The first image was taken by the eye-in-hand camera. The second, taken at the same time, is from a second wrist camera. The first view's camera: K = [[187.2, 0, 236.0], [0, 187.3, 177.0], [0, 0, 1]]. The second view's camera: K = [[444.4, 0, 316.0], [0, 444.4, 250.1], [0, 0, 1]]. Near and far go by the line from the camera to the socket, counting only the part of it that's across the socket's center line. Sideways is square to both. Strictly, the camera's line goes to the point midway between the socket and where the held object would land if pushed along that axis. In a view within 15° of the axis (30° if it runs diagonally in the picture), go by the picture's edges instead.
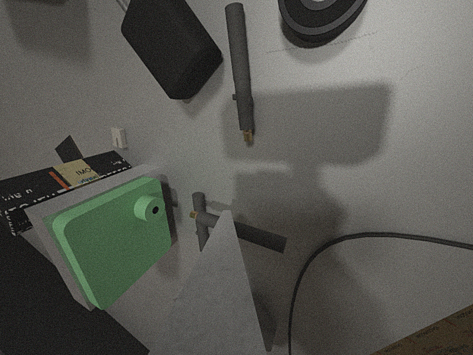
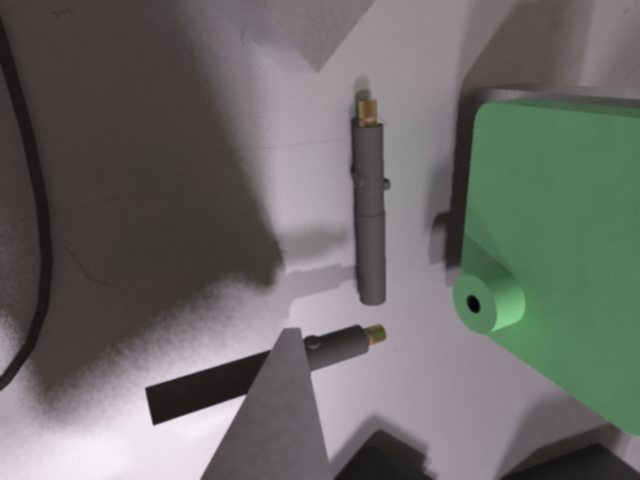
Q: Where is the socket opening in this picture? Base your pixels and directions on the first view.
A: [155, 210]

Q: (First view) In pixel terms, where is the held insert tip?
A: [191, 213]

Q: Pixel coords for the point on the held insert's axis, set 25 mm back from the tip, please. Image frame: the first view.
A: [224, 225]

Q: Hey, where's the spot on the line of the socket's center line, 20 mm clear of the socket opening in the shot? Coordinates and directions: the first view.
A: [177, 217]

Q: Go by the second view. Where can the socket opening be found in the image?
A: [473, 304]

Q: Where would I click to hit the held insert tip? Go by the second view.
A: [381, 332]

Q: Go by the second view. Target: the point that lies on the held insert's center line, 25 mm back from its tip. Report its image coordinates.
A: [299, 358]

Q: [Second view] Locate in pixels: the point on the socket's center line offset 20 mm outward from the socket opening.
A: [417, 323]

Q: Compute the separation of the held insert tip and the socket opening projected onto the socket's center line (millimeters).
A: 29

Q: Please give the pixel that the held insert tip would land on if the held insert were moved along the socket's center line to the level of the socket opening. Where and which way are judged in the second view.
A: [462, 305]

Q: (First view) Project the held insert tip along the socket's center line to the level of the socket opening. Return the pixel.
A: [159, 203]

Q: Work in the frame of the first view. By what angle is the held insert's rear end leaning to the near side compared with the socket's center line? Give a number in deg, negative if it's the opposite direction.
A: -1

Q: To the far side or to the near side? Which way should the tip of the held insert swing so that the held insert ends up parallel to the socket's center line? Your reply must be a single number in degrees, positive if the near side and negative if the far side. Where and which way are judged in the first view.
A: -1

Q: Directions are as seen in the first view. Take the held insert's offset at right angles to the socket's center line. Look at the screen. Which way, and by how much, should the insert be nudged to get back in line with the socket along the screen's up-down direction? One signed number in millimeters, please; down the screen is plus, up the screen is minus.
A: +5 mm

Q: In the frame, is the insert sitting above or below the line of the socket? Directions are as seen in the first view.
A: Above

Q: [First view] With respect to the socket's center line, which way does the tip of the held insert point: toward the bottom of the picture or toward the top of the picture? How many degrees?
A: 1° up

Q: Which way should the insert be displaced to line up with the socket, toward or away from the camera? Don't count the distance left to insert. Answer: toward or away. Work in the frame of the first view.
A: toward
